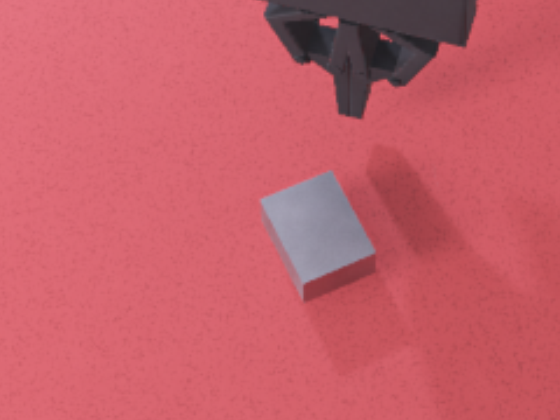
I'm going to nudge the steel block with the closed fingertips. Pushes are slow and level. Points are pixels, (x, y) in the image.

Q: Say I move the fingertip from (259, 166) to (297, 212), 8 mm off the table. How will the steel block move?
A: It slides along with almost no turn.
